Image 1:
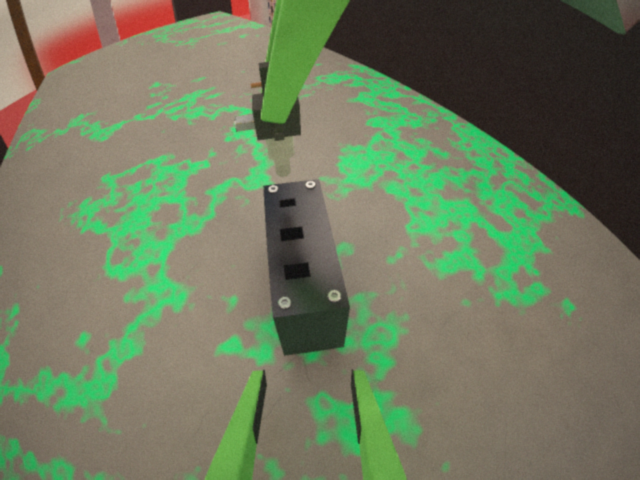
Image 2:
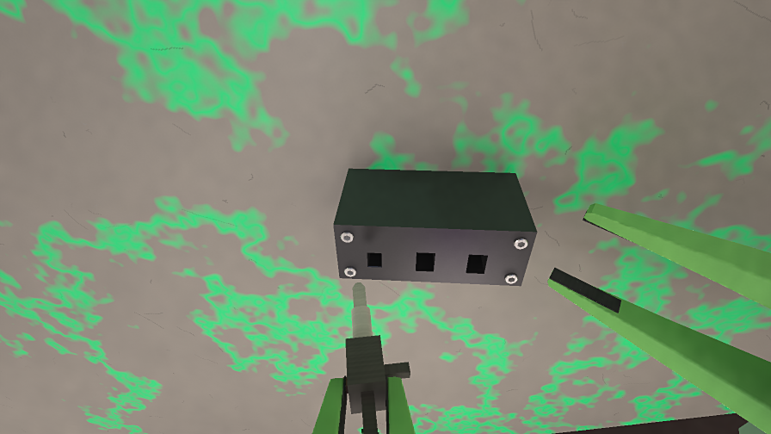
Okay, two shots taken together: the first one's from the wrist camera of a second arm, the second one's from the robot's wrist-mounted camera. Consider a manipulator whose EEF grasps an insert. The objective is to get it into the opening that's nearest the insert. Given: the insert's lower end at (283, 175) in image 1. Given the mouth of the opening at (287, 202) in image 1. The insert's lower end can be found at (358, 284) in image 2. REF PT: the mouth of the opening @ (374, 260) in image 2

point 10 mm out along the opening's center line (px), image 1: (286, 188)
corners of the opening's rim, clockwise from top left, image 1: (279, 199), (294, 198), (295, 205), (280, 207)
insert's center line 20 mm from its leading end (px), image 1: (280, 146)
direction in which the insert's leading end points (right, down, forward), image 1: [-0.02, 0.49, 0.87]
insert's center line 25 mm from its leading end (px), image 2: (362, 337)
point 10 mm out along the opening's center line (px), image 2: (372, 277)
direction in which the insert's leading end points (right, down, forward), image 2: [-0.12, -0.62, 0.77]
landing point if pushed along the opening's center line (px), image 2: (362, 260)
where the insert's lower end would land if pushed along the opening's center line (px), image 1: (285, 196)
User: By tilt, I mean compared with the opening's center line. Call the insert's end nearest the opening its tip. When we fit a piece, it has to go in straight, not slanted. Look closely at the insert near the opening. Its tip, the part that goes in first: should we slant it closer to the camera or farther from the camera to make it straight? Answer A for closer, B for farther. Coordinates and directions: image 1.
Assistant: A
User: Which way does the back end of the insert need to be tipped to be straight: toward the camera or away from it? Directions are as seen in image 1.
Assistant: The back end needs to be tipped away from the camera.
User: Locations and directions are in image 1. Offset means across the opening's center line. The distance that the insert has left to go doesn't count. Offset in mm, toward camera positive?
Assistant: -5 mm
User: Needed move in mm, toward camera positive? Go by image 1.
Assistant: 5 mm
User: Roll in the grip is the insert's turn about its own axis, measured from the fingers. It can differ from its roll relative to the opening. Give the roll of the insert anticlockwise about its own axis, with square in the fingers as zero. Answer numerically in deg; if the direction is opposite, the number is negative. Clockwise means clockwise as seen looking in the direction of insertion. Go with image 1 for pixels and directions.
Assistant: 0.8
